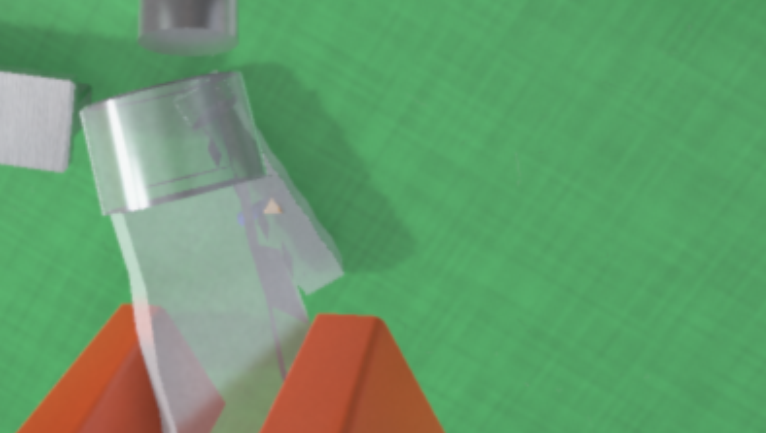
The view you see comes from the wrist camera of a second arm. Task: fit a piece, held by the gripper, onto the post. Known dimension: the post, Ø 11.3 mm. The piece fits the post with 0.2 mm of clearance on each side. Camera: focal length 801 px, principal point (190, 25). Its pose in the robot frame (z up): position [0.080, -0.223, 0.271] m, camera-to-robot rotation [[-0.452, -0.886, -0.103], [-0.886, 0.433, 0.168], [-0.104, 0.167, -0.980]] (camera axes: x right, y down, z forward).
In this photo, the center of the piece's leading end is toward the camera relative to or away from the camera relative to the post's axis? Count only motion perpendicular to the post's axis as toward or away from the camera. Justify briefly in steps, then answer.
Leading end at (161, 91), post at (188, 42)
Gap along the axis ≈ 5.0 mm
Pushed straight on, it lands at (162, 48)
Its miss has a component of 6.3 px away from the camera
Scale that way ≈ 2.46 px/mm
Offset = 6.3 / 2.46 = 2.6 mm
So: Away

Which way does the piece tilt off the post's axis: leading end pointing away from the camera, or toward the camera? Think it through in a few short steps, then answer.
If it were straight, the piece would be seen about 77° from end-on
It's seen about 85° from end-on
Its back end leans 85 - 77 = 8° away from the camera, so its leading end points toward the camera
So: Toward

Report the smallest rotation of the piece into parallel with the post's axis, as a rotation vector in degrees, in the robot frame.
[-2, 11, -12]

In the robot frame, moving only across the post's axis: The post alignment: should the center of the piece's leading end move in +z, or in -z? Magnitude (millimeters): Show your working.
Move right ≈ 2.9 mm, along [-0.47, -0.87, -0.12]
Move away from the camera ≈ -2.6 mm, along [-0.35, 0.31, -0.88]
z: 2.9 × -0.12 + -2.6 × -0.88 = 1.9 mm
So: 1.9 mm +z

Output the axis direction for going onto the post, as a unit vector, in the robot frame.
[0.81, -0.38, -0.46]

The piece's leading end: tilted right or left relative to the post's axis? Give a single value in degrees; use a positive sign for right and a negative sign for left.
-15

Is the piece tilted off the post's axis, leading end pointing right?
No
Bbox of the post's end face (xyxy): [137, 27, 238, 56]
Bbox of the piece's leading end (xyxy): [79, 70, 240, 111]
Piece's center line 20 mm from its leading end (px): (203, 271)
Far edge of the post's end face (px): (187, 56)
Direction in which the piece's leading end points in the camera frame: [-0.24, -0.96, 0.16]
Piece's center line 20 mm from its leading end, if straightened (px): (156, 278)
